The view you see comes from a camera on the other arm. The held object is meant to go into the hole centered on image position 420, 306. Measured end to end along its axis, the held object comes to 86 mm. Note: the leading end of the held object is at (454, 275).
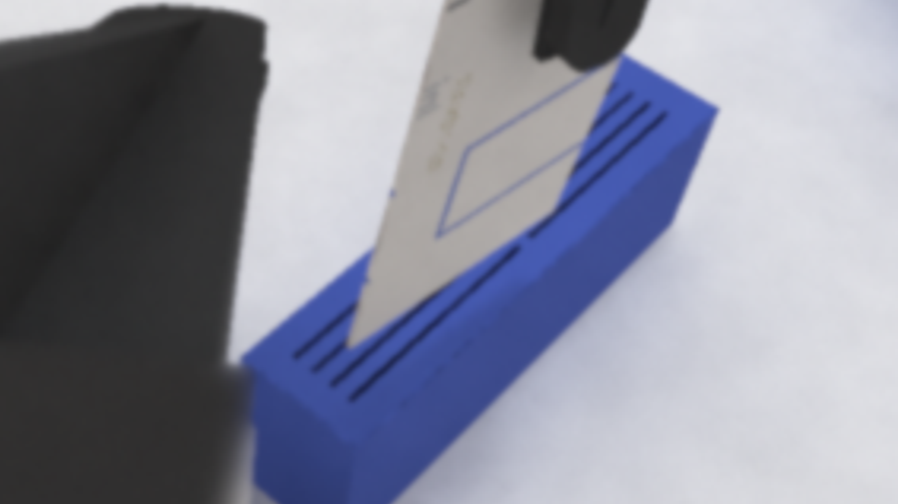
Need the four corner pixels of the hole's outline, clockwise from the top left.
(331, 381), (496, 234), (502, 238), (336, 385)
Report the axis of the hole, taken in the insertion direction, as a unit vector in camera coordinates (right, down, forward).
[-0.06, 0.65, 0.76]
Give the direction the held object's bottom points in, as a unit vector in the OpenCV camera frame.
[-0.12, 0.60, 0.79]
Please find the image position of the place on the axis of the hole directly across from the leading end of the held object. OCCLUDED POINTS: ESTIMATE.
(433, 245)
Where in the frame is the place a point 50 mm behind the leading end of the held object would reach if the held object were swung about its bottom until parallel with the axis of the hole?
(501, 74)
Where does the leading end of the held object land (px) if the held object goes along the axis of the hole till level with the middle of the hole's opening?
(440, 335)
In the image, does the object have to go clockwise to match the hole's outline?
No.
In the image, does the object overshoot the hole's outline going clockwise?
Yes.
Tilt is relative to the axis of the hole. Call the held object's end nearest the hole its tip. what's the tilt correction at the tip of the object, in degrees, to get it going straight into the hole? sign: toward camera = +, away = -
+2°
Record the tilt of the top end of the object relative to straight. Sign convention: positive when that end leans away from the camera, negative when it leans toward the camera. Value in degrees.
-2°
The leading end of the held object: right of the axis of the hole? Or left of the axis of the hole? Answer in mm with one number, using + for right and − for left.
5
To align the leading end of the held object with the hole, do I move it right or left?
left
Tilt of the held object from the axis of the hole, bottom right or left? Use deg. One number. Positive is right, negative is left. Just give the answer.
-4
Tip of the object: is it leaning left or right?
Left.
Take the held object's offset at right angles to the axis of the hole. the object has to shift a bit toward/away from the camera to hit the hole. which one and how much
away, 6 mm
